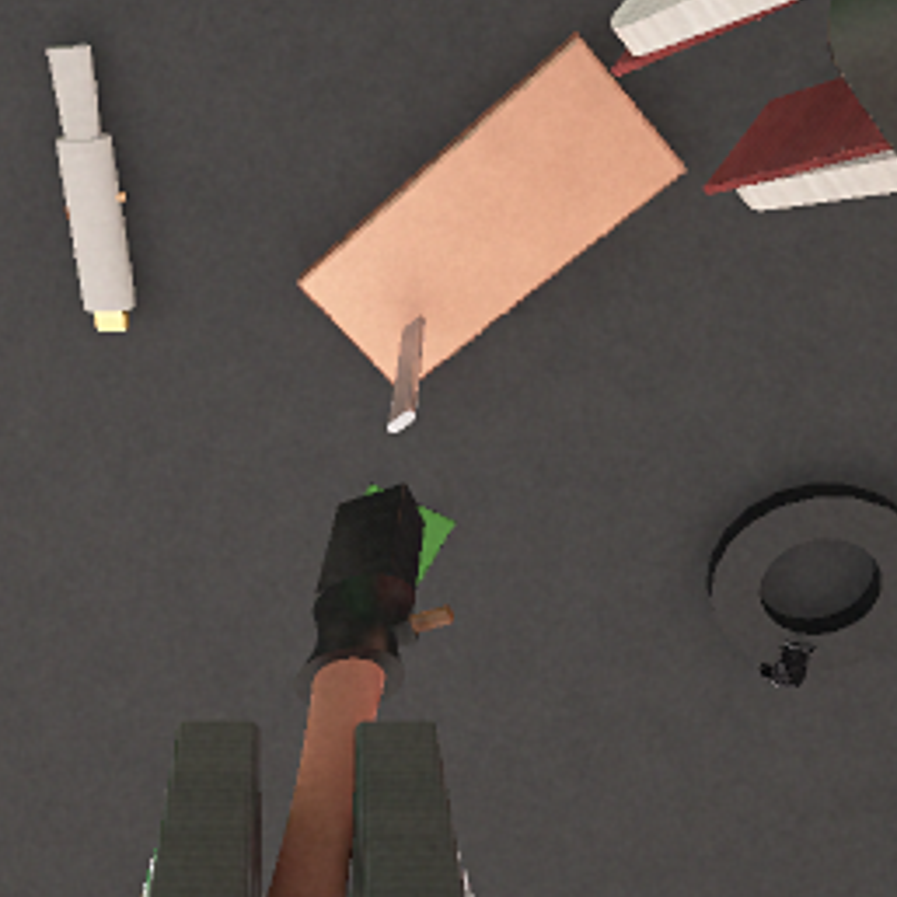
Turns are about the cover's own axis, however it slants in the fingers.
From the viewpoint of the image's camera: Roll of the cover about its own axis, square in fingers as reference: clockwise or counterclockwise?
counterclockwise
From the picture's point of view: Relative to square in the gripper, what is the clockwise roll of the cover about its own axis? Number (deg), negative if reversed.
-25
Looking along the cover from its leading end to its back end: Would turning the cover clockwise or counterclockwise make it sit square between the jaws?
counterclockwise
